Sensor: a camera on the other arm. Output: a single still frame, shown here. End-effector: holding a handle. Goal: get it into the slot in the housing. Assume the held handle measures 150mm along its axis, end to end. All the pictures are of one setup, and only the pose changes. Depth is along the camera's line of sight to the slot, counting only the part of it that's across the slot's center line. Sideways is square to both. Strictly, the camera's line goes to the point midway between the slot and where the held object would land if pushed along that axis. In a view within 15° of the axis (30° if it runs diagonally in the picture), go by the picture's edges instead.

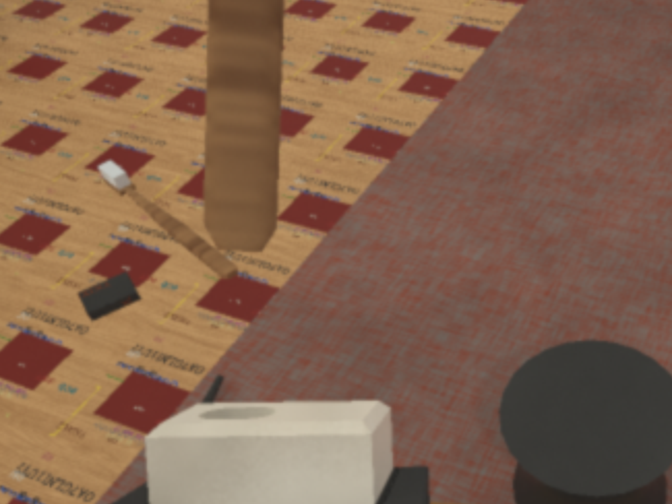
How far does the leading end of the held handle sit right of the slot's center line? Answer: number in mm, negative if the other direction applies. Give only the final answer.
1.6

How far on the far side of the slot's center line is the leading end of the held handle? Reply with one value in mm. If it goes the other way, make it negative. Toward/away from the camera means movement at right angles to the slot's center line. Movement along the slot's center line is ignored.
0.2

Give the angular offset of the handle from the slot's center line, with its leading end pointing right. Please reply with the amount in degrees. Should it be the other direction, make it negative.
-4

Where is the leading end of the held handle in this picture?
(239, 250)

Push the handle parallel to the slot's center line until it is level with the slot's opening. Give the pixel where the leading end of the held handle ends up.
(248, 412)

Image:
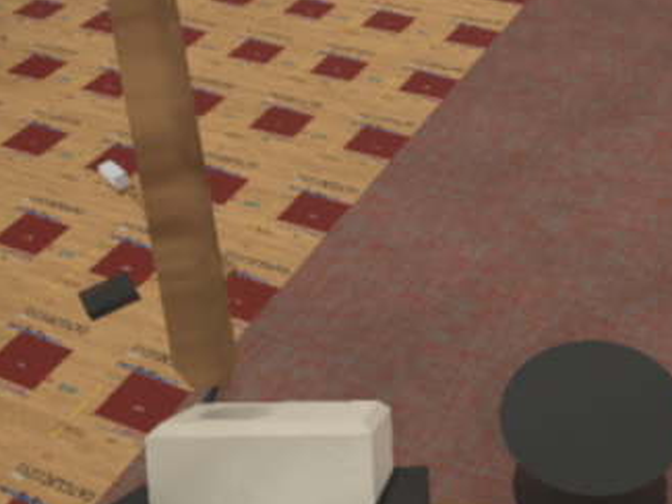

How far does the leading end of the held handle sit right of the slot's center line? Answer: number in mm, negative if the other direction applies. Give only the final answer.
-4.3

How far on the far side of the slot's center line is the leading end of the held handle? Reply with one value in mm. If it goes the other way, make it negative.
5.1

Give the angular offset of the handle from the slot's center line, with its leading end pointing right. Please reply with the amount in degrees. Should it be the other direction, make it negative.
6

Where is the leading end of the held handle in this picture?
(209, 385)

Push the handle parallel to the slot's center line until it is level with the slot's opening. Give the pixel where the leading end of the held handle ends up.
(211, 409)

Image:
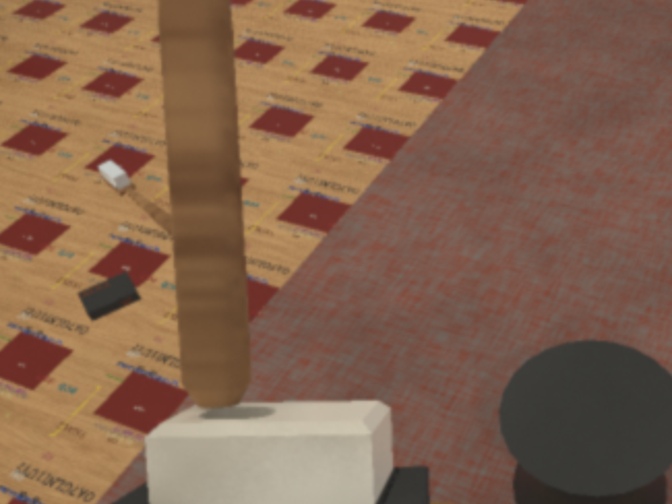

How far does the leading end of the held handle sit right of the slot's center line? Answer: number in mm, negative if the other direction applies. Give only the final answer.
-3.1

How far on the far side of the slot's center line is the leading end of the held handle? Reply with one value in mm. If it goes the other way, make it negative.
3.9

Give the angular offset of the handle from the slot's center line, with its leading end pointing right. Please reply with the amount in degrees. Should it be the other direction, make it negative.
0

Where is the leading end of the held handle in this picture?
(218, 404)

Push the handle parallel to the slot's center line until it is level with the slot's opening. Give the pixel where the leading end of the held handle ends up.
(218, 410)

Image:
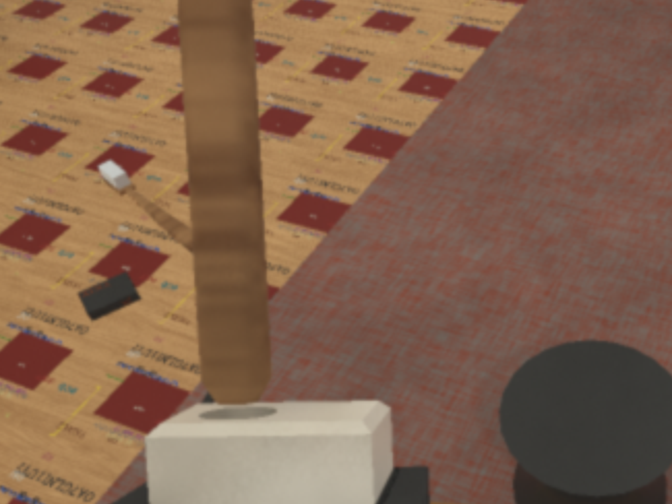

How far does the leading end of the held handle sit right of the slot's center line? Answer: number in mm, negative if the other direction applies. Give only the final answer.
0.0

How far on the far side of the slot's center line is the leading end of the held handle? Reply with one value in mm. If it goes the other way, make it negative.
0.0

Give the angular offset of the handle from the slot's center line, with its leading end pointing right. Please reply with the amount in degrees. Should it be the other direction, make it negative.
0

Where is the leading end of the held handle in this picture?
(238, 401)

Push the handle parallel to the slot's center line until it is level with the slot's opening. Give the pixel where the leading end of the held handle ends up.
(238, 413)

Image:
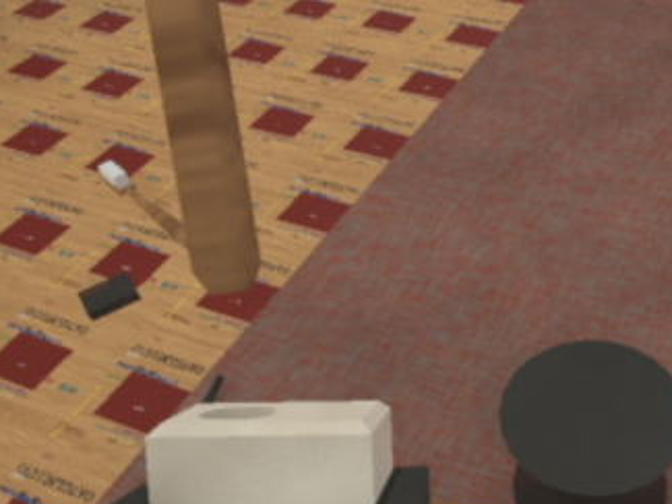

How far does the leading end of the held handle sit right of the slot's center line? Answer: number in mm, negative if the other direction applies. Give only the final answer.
-0.1

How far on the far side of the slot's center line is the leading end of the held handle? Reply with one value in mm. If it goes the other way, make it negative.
-0.1

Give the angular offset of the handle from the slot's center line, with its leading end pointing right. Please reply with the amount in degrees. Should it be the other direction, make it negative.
6

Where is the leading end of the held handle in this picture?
(231, 292)

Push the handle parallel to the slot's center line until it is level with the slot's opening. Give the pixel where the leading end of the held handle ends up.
(238, 413)

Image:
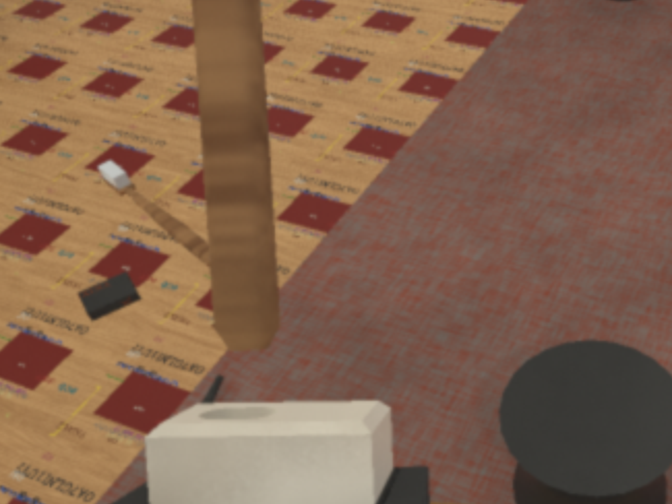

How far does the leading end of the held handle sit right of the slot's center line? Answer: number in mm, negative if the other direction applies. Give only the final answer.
2.2

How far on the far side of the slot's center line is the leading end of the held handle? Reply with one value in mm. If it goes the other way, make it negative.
8.2

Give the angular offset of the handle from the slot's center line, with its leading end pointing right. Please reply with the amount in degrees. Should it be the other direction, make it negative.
1

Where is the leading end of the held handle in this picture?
(249, 349)

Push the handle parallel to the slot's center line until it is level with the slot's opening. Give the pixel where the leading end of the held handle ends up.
(251, 401)

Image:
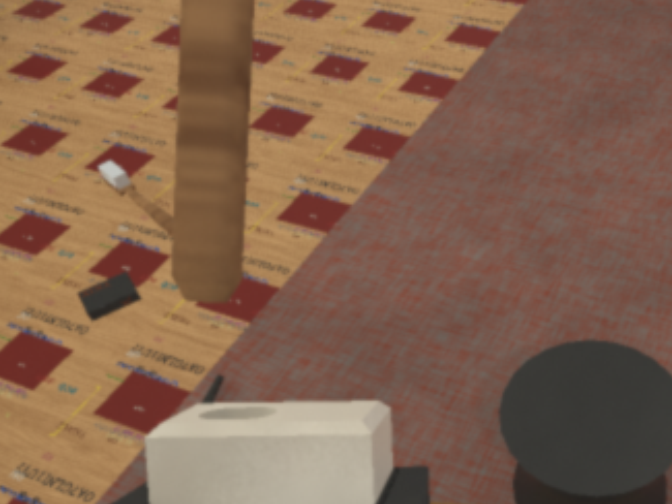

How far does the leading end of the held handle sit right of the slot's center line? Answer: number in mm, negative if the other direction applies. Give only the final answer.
-4.1

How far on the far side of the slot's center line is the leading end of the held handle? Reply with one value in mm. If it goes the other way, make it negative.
5.4

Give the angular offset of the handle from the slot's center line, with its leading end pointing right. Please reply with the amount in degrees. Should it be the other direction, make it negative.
-5

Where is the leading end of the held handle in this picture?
(206, 301)

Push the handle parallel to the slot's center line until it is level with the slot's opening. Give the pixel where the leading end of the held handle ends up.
(212, 408)

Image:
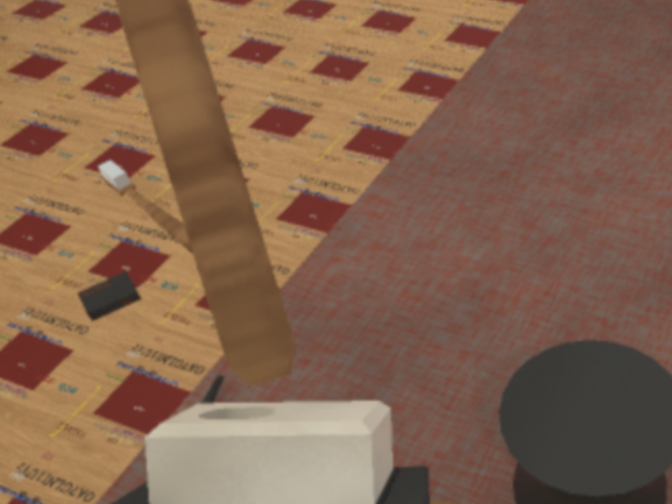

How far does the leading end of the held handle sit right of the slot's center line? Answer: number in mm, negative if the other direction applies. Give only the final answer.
5.2

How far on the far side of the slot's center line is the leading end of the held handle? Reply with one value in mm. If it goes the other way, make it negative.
-2.5

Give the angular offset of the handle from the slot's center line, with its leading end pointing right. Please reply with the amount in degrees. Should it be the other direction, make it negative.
13

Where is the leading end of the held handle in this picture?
(270, 380)

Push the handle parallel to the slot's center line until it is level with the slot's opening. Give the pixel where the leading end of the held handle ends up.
(271, 413)
